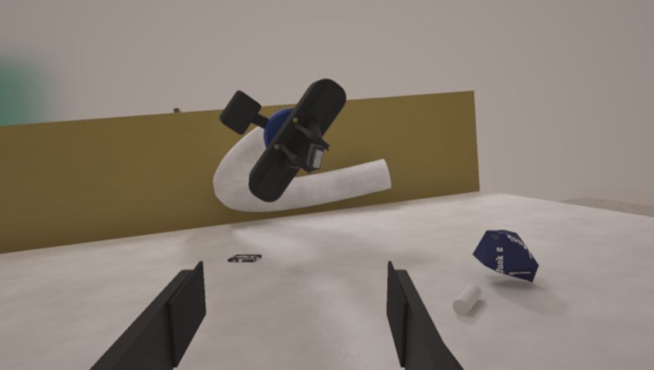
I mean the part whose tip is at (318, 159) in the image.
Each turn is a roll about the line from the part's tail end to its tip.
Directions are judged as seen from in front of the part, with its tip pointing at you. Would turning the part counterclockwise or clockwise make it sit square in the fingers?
clockwise
